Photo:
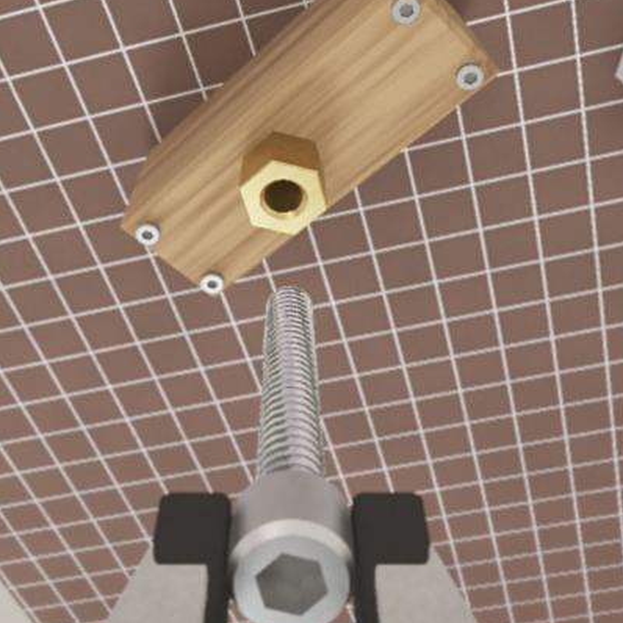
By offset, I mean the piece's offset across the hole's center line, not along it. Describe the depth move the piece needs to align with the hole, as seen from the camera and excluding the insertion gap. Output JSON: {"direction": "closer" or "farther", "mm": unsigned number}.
{"direction": "farther", "mm": 3}

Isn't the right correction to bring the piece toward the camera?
No

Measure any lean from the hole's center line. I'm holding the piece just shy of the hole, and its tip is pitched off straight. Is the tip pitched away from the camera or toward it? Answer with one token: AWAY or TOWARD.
AWAY

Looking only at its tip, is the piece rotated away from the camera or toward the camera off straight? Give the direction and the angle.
Away from the camera, 15°

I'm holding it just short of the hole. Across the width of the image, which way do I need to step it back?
To the left.
